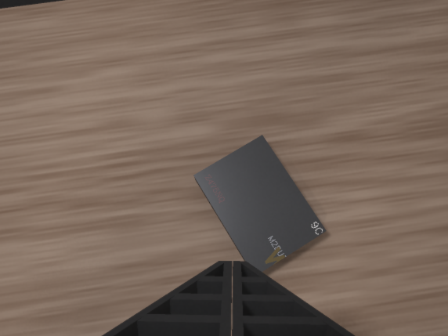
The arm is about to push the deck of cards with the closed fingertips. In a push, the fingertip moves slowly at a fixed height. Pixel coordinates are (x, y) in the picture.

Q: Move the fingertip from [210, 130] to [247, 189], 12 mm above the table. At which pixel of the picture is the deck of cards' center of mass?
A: [258, 204]

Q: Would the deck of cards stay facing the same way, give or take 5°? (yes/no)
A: yes
